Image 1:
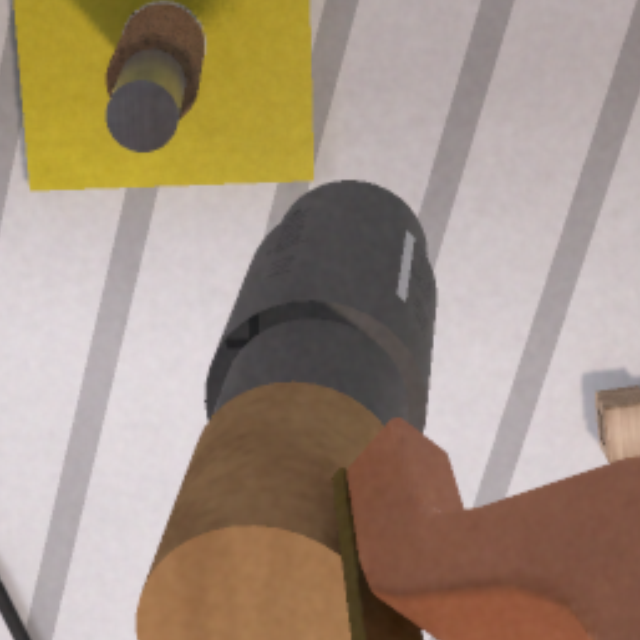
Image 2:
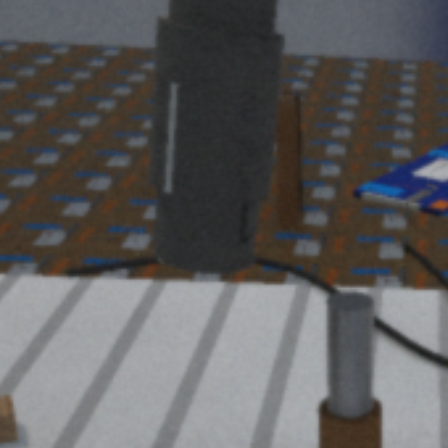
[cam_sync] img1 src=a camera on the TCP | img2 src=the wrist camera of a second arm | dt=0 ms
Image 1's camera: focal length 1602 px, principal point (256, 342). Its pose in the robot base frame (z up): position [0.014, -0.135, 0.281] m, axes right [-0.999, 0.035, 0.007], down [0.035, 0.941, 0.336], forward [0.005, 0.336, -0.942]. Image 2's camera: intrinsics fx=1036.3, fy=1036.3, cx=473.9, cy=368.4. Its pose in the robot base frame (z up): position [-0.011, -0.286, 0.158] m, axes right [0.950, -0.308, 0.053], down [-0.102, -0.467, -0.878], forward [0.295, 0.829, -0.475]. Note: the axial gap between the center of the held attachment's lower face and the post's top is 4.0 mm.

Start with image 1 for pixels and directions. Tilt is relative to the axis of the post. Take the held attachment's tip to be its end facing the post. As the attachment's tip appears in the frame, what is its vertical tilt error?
Tip tilted up

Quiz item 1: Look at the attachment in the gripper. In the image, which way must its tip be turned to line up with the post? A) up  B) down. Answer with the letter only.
B

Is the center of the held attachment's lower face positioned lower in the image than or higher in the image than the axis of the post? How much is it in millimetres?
lower, 18 mm

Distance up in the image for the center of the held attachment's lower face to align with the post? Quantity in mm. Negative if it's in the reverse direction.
+18

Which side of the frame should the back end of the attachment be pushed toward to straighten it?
Right

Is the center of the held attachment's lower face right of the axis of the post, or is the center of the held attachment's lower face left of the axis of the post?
right

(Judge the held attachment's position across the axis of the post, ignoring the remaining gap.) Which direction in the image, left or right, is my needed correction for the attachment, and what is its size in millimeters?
Left, 28 mm
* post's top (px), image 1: (142, 116)
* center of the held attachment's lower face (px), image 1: (351, 252)
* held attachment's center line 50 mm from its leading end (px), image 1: (313, 412)
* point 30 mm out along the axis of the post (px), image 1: (126, 168)
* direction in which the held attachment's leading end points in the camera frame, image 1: [0.14, -0.40, 0.91]
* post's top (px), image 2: (349, 300)
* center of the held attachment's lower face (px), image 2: (204, 258)
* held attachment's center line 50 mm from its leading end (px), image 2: (222, 16)
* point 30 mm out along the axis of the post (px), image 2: (349, 161)
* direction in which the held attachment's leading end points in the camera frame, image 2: [-0.17, 0.91, 0.37]
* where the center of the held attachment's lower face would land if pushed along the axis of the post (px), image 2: (205, 275)
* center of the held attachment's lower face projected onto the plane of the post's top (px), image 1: (349, 244)

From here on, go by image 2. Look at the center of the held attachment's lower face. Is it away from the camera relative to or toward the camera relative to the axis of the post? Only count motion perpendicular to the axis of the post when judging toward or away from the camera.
away

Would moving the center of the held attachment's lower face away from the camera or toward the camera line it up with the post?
toward

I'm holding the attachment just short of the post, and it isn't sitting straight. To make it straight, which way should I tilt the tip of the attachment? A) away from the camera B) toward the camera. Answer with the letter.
A

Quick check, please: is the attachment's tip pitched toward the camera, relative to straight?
Yes
